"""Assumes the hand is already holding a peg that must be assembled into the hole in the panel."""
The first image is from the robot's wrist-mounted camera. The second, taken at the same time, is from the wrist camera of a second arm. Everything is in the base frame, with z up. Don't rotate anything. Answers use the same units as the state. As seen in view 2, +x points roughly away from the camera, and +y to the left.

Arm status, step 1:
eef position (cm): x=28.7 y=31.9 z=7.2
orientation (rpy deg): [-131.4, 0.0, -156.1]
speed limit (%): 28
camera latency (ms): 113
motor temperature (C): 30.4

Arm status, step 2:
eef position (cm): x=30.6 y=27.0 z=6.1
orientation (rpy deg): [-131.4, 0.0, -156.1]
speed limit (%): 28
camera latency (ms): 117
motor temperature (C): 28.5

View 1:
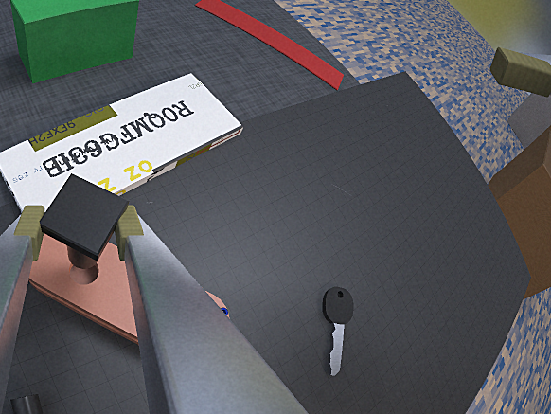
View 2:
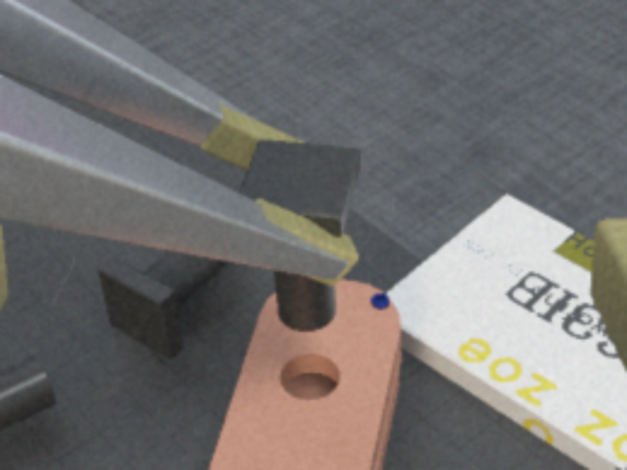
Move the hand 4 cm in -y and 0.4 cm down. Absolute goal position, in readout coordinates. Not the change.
x=30.6 y=23.0 z=5.7

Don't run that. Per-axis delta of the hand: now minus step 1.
x=1.9 y=-4.9 z=-1.1

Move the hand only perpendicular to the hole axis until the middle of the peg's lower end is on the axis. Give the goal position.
x=30.6 y=27.0 z=6.1
